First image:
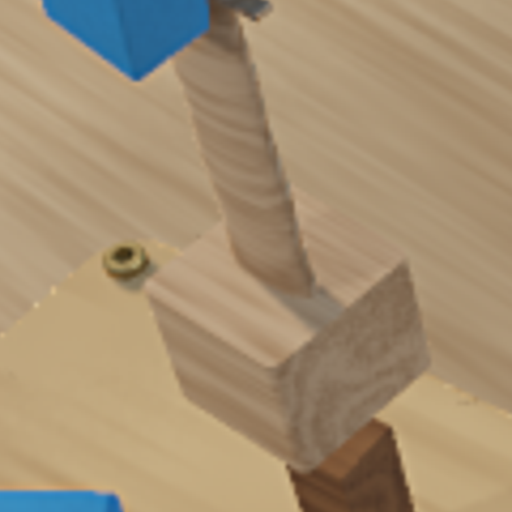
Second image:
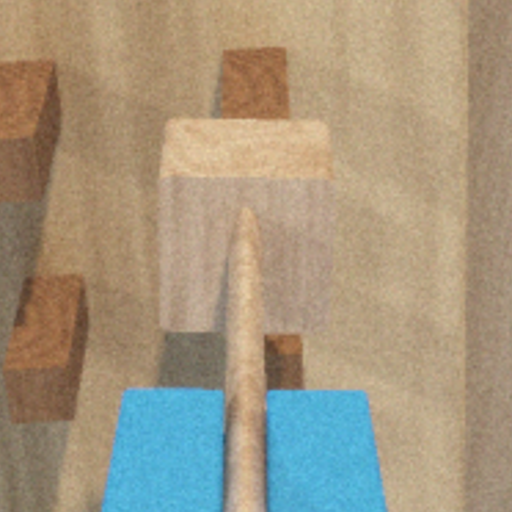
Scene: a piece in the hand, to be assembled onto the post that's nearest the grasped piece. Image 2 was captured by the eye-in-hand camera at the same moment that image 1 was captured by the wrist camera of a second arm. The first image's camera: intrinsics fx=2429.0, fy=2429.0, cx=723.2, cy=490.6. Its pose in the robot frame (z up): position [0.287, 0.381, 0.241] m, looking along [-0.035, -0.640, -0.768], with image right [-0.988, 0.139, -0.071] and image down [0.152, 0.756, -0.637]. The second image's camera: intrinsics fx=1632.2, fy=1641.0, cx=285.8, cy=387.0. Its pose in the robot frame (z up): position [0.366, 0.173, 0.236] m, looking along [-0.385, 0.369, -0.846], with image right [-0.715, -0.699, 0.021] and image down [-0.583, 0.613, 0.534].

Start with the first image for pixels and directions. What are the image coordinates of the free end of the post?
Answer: (336, 436)

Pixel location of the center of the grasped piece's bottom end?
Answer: (307, 379)

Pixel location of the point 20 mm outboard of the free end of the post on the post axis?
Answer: (292, 288)

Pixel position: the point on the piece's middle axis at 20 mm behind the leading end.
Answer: (259, 220)

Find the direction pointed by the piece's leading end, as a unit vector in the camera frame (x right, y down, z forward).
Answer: [0.07, 0.64, 0.77]

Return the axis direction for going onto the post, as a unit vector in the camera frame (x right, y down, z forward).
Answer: [0.07, 0.64, 0.77]

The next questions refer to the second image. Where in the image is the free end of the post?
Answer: (257, 156)

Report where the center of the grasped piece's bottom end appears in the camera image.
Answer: (246, 194)

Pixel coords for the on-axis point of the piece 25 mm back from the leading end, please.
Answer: (245, 313)

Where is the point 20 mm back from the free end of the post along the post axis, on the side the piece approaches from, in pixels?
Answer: (258, 240)

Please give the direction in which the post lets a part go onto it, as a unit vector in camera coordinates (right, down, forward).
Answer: [-0.02, -0.53, 0.85]

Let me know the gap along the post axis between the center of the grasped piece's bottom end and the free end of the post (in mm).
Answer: 9

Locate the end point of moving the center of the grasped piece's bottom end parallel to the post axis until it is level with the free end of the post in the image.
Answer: (246, 157)

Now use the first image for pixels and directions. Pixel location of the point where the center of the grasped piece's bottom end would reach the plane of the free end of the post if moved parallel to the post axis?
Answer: (327, 445)

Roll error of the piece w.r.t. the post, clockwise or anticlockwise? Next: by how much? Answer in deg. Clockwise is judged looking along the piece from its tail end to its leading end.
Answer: 5° clockwise

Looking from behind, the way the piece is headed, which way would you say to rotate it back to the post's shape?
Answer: Counterclockwise.

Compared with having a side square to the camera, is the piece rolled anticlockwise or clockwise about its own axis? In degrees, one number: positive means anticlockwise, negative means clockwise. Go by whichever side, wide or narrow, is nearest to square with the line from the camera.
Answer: 32

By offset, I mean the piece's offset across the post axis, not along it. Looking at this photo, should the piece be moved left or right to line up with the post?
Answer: It should be moved right.

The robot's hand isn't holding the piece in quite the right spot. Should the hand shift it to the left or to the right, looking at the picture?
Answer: It should shift it to the right.

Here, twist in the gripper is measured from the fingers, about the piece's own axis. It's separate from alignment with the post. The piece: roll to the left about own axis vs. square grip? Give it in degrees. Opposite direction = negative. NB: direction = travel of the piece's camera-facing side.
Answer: 1

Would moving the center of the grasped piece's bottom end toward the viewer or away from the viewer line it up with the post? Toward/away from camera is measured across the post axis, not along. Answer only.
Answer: Away
